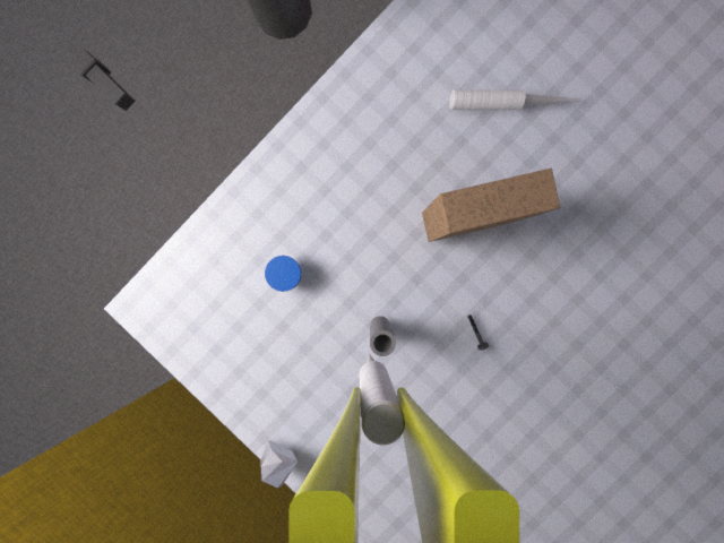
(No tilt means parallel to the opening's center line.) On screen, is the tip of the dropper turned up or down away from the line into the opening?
down

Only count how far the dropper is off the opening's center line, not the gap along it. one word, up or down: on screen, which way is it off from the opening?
down

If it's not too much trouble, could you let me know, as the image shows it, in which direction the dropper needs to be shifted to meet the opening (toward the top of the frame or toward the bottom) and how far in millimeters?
Toward the top of the frame, 7.4 mm

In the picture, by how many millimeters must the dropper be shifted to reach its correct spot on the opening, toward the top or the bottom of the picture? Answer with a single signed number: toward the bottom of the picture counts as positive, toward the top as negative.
-7.4 mm

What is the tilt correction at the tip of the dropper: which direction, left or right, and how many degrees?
Right, 2.9°

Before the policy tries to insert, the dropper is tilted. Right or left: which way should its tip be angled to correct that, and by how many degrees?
Right, 2.9 degrees

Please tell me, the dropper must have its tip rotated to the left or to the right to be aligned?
To the right.

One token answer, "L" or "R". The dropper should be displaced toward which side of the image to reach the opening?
R
